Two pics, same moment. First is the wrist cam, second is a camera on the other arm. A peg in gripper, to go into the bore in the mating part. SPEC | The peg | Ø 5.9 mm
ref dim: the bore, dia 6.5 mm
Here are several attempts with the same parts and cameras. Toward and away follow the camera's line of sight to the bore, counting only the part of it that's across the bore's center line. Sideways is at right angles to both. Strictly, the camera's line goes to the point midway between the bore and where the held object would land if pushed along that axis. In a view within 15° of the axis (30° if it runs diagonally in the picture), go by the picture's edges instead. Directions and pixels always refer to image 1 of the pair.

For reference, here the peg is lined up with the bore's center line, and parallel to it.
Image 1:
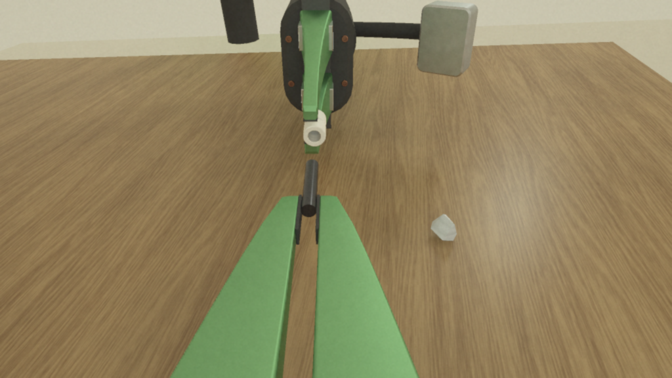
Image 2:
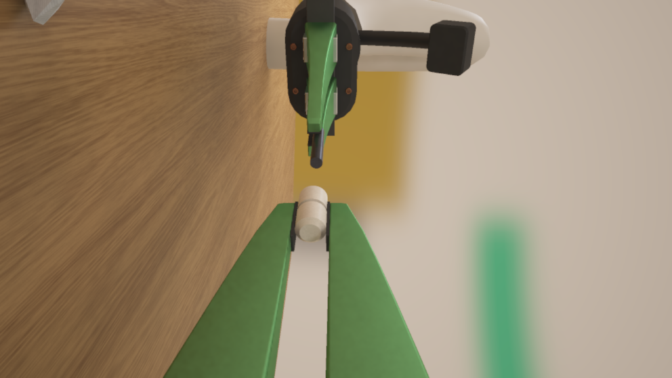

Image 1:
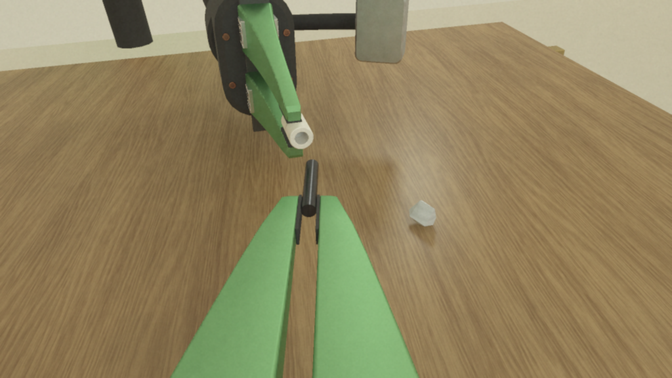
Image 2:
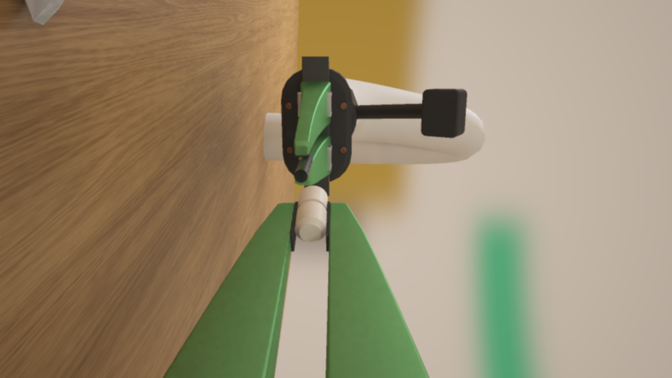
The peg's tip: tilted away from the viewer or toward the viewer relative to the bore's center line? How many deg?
away, 6 degrees

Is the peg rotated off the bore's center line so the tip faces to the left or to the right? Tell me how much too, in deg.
right, 14 degrees

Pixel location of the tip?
(312, 165)

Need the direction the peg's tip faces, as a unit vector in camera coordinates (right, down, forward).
[-0.01, -0.52, 0.86]
